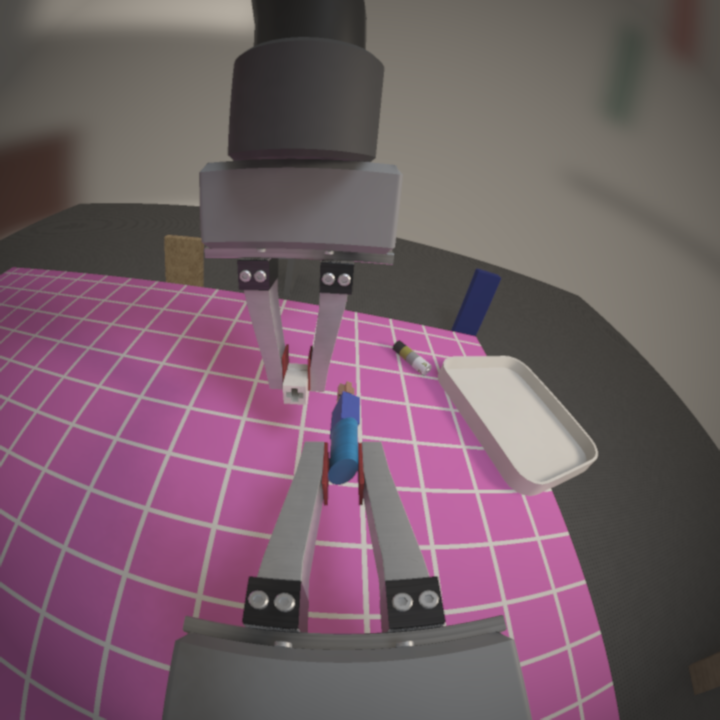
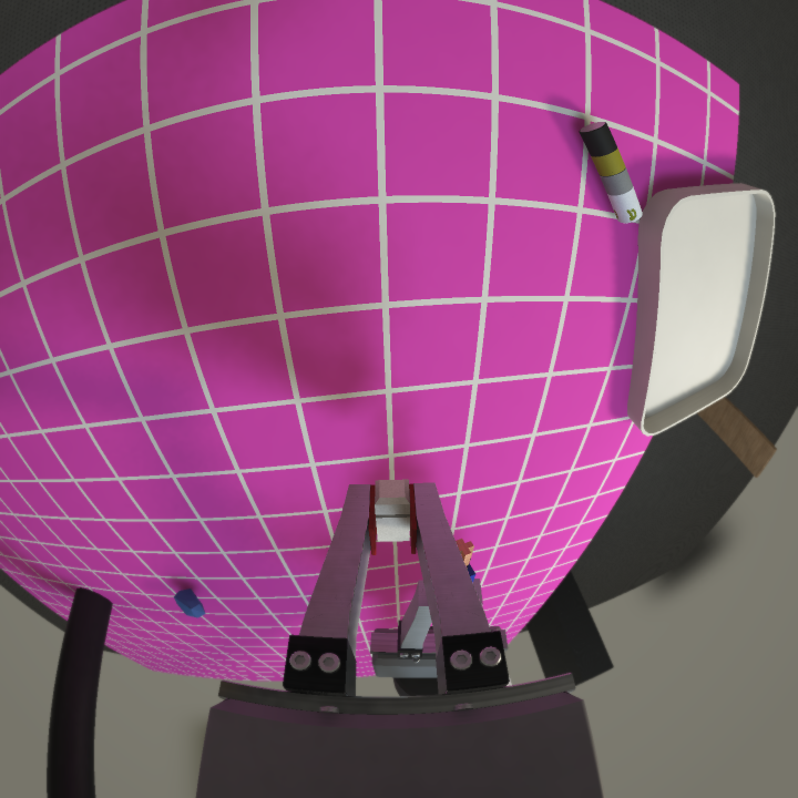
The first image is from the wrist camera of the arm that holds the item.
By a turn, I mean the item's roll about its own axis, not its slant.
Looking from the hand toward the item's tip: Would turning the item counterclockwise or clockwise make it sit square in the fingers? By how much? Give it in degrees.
counterclockwise, 23 degrees
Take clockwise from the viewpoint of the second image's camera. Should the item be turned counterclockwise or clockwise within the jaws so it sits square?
clockwise
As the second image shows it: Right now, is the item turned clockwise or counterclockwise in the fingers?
counterclockwise
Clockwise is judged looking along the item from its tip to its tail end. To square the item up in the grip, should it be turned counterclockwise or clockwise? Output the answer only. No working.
clockwise
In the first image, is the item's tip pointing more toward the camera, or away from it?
away
